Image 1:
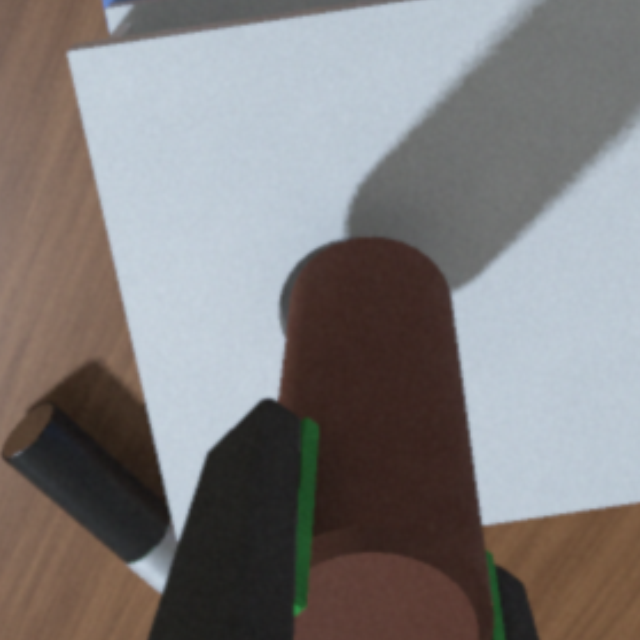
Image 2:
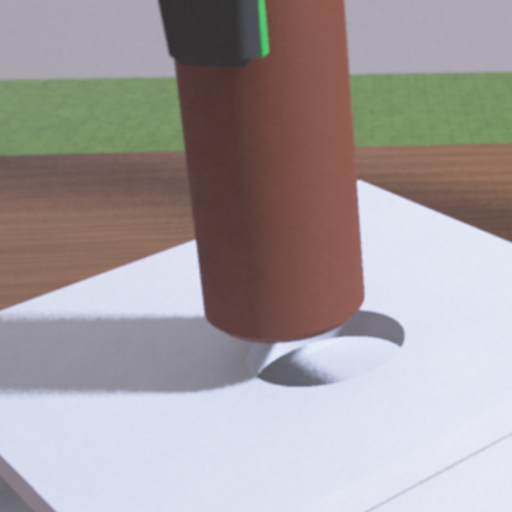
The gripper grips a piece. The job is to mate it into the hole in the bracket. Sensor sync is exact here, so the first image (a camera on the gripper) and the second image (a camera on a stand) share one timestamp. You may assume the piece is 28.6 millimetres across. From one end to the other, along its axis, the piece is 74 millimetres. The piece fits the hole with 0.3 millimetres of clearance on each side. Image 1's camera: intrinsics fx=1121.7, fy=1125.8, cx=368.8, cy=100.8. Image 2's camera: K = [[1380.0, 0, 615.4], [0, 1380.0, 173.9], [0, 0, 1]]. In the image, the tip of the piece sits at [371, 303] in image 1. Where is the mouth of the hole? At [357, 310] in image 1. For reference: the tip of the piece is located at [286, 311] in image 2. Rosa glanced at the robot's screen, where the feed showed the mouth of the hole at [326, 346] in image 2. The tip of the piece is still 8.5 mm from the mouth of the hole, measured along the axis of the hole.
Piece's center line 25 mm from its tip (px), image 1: [371, 387]
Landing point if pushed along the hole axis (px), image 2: [294, 352]
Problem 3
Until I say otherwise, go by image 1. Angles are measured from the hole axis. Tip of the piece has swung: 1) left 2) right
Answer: 2
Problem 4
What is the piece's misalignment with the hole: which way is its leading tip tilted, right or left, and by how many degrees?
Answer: Right, 3 degrees
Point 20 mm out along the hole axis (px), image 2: [308, 248]
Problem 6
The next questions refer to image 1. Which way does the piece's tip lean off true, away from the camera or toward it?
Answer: Toward
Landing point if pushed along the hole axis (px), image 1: [369, 282]
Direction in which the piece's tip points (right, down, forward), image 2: [0.00, 0.93, 0.37]
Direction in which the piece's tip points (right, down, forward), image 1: [0.00, -0.35, 0.94]
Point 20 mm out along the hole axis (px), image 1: [361, 364]
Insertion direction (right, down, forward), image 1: [-0.04, -0.28, 0.96]
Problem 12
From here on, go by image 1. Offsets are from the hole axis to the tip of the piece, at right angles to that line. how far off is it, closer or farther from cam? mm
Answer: closer, 5 mm
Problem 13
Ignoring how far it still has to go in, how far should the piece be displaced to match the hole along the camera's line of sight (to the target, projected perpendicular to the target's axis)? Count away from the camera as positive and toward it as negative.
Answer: +5 mm
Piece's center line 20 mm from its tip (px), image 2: [276, 210]
